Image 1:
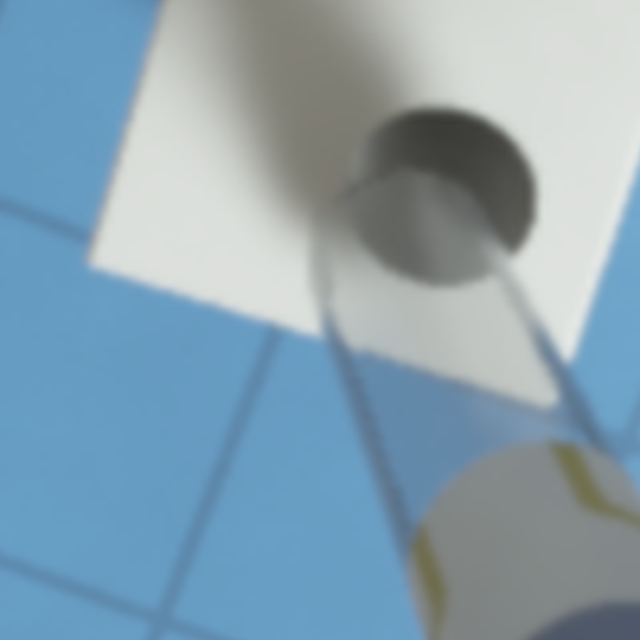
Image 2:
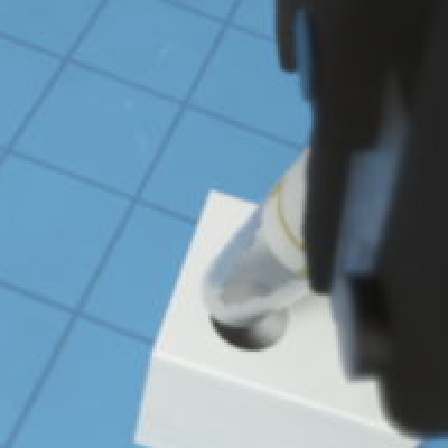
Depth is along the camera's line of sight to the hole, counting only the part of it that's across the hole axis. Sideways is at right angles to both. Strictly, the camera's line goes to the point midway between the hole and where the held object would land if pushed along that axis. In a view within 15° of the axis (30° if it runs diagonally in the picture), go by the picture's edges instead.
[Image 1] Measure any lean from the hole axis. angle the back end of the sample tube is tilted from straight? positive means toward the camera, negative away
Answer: +9°

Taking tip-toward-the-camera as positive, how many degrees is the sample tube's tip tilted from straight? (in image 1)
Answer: -9 degrees

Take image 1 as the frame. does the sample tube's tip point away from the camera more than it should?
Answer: yes

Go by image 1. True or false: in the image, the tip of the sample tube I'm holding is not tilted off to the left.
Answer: False

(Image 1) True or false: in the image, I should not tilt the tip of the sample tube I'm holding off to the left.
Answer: True

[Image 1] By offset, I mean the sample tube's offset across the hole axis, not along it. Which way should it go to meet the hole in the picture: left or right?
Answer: Right

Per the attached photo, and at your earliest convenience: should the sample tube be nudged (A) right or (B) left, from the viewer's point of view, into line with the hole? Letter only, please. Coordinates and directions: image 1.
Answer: A

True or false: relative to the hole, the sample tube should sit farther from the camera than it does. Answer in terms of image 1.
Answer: False

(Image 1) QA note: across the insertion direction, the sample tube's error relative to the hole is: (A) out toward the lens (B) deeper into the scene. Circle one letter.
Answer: B
